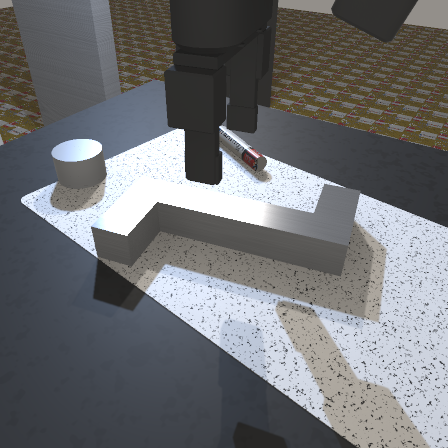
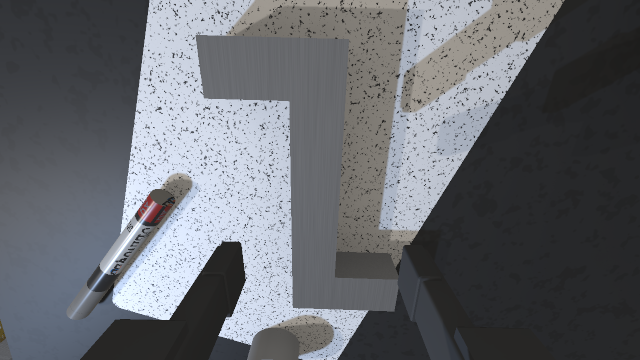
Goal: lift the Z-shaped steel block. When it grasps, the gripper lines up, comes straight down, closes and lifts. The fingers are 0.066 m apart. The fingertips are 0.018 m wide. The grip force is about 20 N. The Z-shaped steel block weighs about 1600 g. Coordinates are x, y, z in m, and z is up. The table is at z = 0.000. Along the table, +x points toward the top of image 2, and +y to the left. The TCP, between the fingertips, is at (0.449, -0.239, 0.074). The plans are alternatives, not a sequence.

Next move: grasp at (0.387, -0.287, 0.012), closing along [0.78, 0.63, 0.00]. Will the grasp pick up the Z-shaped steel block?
No

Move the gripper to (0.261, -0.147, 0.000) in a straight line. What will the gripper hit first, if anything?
The solid steel cylinder
